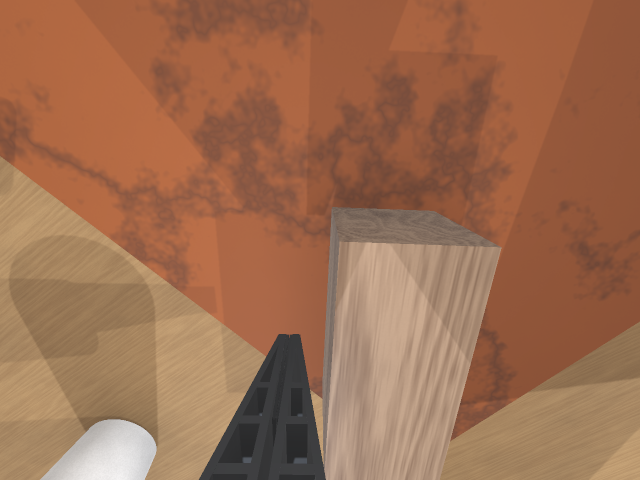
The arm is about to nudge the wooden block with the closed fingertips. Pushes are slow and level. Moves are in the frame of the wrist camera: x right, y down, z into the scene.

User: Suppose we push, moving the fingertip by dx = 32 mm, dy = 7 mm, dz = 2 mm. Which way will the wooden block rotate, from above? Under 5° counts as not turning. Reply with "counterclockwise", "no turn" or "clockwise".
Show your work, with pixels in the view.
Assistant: The push goes from (289, 350) to (368, 364).
In the view, it goes mostly right.
The center of mass is at (382, 339). Projected to the push's height, it's at (392, 369).
The push's line passes through the center of mass.
Pushing right, through the center of mass, slides it with almost no turn.
Answer: no turn

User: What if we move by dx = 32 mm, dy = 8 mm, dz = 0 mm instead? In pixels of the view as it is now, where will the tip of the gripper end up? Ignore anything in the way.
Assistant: (370, 370)

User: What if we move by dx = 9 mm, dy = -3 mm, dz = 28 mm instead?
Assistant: (313, 322)

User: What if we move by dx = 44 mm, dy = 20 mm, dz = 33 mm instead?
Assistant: (380, 363)

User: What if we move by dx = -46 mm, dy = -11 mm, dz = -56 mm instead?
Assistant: (24, 414)

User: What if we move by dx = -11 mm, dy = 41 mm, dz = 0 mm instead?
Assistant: (261, 453)
